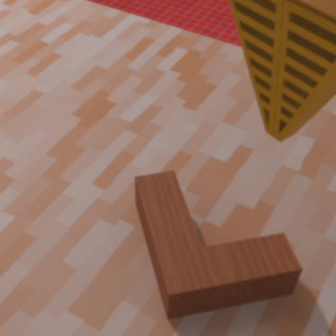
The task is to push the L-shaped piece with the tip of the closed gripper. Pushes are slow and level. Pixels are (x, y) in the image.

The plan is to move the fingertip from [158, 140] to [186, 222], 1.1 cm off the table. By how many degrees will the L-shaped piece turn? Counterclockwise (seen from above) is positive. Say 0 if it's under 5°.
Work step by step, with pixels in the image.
In the image, it goes mostly down.
The center of mass is at [197, 250].
The push's line passes through the center of mass.
Pushing down, through the center of mass, slides it with almost no turn.
Answer: 0
